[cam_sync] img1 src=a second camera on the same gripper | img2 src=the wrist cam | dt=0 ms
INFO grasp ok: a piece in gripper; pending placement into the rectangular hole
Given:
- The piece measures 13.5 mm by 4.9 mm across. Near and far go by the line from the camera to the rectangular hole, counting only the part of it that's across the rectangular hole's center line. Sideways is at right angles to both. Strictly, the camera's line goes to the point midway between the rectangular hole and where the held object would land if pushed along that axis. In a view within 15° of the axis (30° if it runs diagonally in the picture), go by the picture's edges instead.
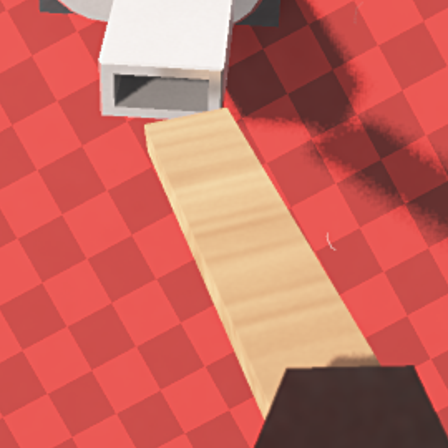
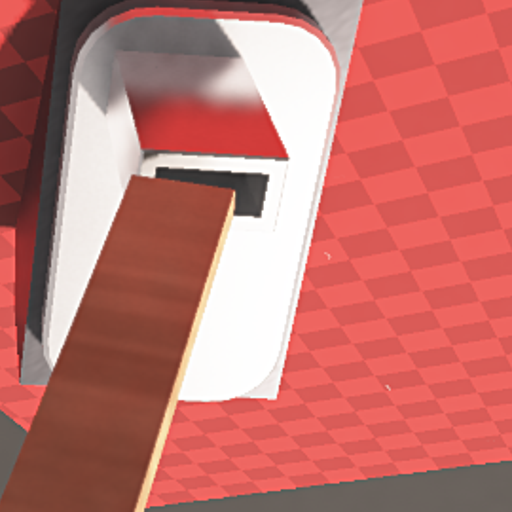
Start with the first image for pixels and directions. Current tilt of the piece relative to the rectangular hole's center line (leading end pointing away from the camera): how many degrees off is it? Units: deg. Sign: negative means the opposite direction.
16
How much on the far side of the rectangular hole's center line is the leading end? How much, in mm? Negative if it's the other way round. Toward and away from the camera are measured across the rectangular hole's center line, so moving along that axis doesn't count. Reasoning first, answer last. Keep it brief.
The first image: leading end at (187, 129), rectangular hole at (161, 93)
The second image: leading end at (182, 196), rectangular hole at (209, 192)
Let g be the gap along the axis, d the offset away from the first image's camera, and s the offset to the right in the first image
s ≈ 5.1 mm
In the first image it looks 5.0 mm out along the axis: 0.63 g + 0.78 d - 0.02 s = 5.0
In the second image it looks -0.6 mm out along the axis: 0.48 g - 0.74 d - 0.47 s = -0.6
Solving: g = 6.2 mm, d = 1.6 mm
Answer: 1.6
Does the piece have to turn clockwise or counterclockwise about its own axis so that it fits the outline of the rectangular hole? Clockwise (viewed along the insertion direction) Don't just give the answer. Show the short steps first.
Across its leading end, its midline runs from (146, 138) to (228, 120)
Matched to the rectangular hole, that would run from (145, 134) to (228, 124)
So it's rolled about 6° counterclockwise
Answer: clockwise
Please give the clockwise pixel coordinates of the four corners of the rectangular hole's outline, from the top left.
(113, 73), (208, 79), (208, 112), (114, 106)
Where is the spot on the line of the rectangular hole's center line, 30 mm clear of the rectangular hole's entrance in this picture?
(138, 222)
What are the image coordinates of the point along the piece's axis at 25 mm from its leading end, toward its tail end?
(227, 206)
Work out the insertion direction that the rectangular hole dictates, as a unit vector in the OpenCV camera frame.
[0.02, -0.59, 0.81]
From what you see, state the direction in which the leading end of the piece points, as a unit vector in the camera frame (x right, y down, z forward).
[-0.30, -0.38, 0.87]
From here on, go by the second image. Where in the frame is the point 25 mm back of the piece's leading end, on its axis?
(137, 324)
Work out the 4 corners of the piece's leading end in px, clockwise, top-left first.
(131, 174), (235, 189), (232, 219), (131, 203)
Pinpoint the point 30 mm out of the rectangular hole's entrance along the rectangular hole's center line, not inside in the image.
(249, 309)
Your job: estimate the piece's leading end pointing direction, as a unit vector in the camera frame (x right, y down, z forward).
[0.33, -0.63, 0.70]
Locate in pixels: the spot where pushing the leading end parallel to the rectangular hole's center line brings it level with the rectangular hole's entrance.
(175, 175)
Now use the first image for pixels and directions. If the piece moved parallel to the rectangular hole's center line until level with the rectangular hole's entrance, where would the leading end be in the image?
(190, 105)
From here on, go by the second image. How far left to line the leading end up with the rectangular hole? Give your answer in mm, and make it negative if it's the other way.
-3.6
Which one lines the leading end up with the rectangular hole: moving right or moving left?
right
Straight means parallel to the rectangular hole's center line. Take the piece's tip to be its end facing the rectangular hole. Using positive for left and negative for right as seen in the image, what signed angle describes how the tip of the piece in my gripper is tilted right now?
-22°
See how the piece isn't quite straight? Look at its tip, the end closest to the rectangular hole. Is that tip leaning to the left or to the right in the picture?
Right
